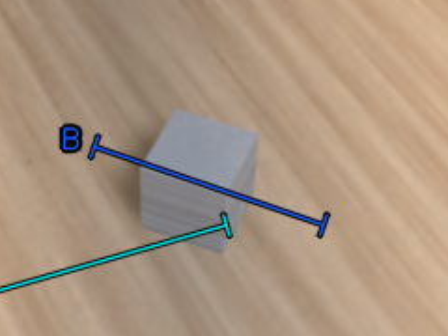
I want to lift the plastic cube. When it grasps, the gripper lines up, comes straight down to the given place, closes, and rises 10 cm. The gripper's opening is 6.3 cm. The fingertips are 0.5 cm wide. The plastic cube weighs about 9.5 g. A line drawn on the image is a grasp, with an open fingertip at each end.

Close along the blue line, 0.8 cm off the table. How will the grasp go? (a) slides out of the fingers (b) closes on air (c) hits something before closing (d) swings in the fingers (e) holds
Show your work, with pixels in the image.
Open fingertips: [94, 146] and [323, 225]
Way in: clear.
The fingers overlap it by 1.4 cm from their tips.
Width at the pads: 2.1 cm
Once gripped, the pads press on it head-on.
Weight: about 9.5 g
Center of mass: [199, 181], 0.2 cm horizontally from the middle of where it's gripped
The pads can hold that.
Answer: e
